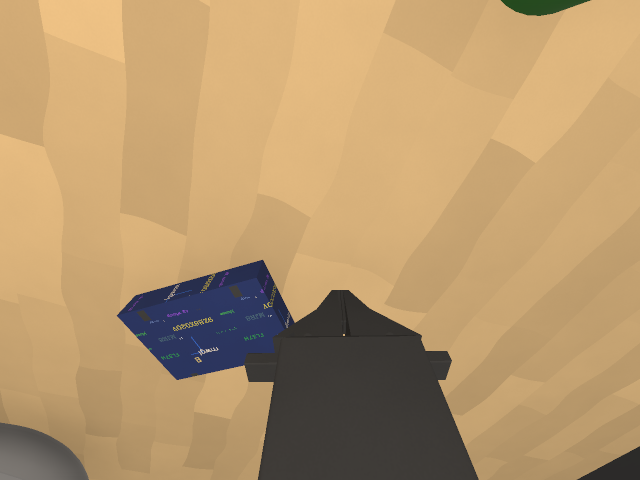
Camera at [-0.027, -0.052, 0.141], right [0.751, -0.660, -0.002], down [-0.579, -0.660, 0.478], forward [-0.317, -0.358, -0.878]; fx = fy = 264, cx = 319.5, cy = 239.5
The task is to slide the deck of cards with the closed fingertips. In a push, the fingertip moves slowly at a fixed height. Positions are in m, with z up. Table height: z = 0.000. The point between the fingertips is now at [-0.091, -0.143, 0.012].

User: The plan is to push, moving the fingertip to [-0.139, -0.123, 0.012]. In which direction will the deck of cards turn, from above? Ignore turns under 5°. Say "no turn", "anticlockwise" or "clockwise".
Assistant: no turn

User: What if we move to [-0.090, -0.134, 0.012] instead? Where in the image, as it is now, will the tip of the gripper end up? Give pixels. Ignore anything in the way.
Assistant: [331, 285]

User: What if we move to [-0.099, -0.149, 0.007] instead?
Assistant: [335, 302]
